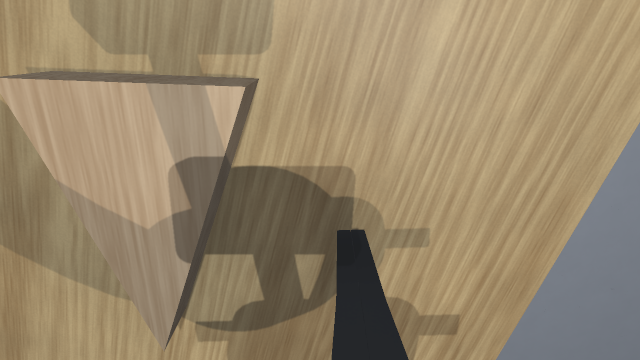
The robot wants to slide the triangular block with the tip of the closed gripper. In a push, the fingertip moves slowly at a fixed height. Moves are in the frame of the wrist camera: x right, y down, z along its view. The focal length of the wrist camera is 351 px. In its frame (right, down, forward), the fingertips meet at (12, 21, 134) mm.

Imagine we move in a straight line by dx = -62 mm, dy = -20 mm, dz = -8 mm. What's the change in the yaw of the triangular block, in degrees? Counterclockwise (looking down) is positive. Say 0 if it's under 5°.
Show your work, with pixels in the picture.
The push goes from (350, 235) to (179, 184).
In the picture, it goes mostly left.
The center of mass is at (154, 177). Projected to the push's height, it's at (158, 174).
The push's line passes through the center of mass.
Pushing left, through the center of mass, slides it with almost no turn.
Answer: 0
